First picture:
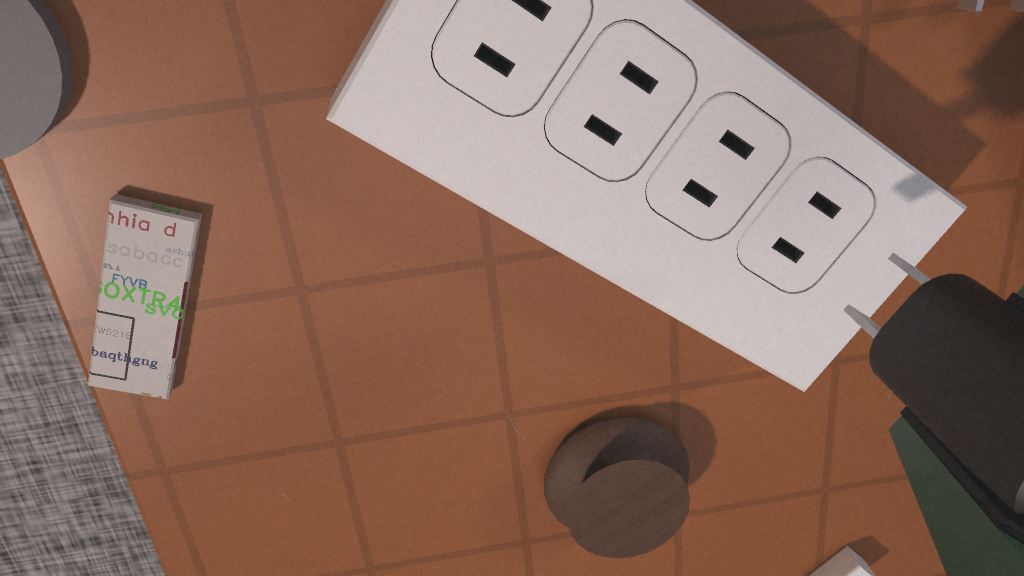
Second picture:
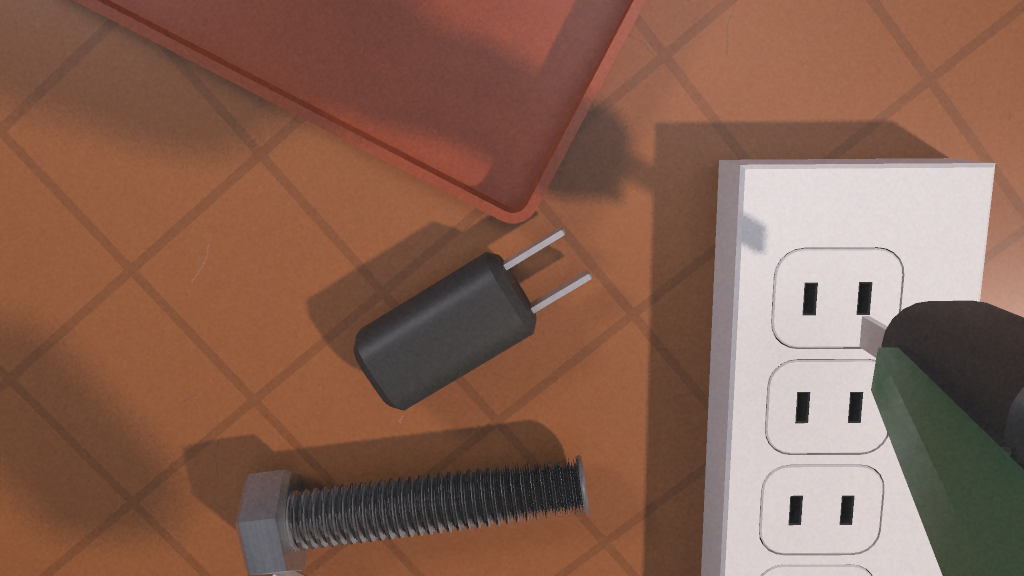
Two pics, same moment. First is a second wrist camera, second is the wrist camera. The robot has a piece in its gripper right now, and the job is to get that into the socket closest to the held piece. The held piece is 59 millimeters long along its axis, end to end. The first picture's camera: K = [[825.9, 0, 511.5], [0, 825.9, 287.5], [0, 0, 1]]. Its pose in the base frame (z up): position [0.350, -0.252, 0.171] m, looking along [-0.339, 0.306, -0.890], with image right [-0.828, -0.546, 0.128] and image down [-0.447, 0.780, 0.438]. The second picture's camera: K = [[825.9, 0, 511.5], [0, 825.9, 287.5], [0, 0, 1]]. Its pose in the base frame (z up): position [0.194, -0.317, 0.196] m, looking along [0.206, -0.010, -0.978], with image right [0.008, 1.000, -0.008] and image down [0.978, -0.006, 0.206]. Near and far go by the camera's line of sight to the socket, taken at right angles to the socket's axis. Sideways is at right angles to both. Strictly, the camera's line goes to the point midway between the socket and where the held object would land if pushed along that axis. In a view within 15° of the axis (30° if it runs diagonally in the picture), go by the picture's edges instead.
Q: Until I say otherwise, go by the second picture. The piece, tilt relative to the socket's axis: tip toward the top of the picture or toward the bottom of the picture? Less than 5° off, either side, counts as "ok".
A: ok

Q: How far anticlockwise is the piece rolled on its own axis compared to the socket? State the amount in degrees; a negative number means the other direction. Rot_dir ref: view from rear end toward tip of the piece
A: 0
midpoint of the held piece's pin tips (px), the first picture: (877, 288)
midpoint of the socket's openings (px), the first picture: (806, 228)
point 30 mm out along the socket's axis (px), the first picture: (874, 285)
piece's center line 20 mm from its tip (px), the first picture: (938, 338)
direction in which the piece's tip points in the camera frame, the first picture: [-0.13, -0.44, 0.89]
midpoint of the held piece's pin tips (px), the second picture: (895, 330)
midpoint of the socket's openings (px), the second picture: (837, 298)
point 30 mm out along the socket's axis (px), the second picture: (894, 331)
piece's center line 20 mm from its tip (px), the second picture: (946, 359)
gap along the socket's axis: 31 mm
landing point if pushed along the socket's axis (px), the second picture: (837, 297)
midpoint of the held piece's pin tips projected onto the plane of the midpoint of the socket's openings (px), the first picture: (807, 228)
